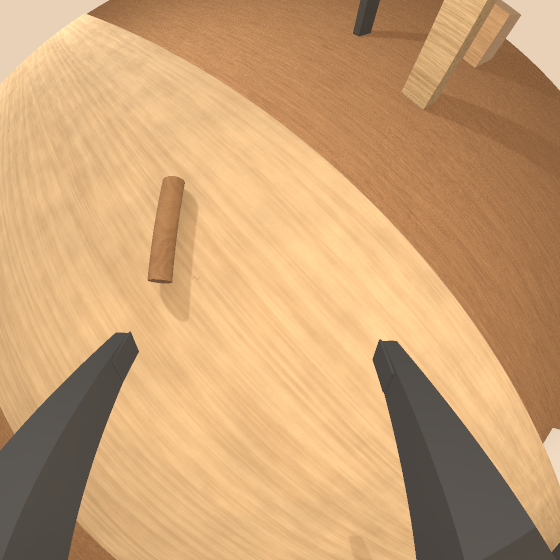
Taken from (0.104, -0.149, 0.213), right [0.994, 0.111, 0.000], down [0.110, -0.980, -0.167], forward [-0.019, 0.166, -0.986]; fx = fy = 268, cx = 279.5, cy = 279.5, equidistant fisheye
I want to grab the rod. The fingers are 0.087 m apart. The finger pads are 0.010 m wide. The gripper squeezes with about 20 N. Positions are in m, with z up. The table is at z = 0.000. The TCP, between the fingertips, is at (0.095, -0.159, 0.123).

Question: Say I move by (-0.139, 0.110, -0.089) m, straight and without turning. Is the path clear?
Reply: Yes

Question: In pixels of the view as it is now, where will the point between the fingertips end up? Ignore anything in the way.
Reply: (124, 182)

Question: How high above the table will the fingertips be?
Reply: 0.035 m
